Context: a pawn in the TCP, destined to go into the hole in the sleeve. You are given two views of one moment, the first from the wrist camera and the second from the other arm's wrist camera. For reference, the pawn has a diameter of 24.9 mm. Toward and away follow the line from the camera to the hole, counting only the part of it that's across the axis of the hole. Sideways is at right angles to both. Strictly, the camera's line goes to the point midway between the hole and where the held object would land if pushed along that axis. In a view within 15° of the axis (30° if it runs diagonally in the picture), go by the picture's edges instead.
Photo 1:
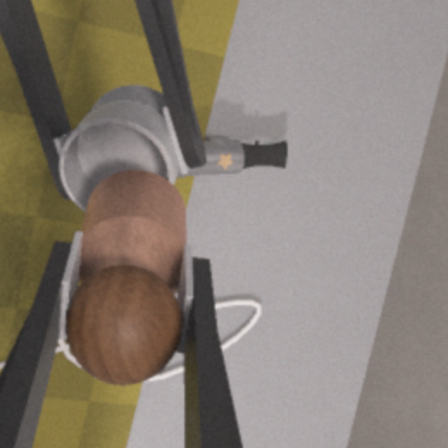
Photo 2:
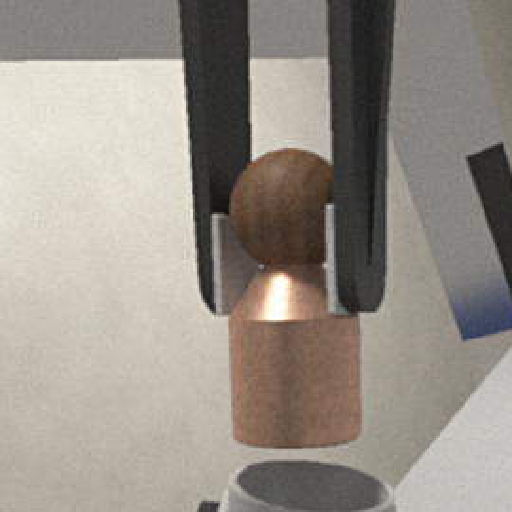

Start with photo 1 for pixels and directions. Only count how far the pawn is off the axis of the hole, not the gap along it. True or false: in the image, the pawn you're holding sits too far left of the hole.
False

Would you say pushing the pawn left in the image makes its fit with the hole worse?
No

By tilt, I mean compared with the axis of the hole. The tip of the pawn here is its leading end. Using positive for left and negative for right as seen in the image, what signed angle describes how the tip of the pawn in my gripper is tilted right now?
8°

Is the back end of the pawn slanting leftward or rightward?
It slants rightward.

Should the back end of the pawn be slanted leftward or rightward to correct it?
It should be slanted leftward.

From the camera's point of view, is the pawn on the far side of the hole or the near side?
The far side

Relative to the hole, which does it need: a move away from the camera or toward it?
toward
